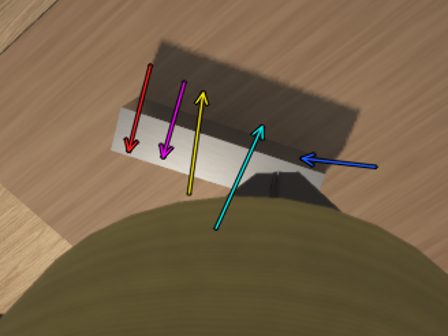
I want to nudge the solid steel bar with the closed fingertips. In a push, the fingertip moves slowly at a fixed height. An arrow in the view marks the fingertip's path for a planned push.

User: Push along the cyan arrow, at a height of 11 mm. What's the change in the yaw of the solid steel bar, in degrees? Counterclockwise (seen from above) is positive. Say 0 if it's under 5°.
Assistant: 37

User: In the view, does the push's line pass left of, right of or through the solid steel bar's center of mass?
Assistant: Right of it

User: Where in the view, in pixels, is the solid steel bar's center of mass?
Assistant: (223, 154)

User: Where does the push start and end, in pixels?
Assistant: From (215, 228) to (262, 126)
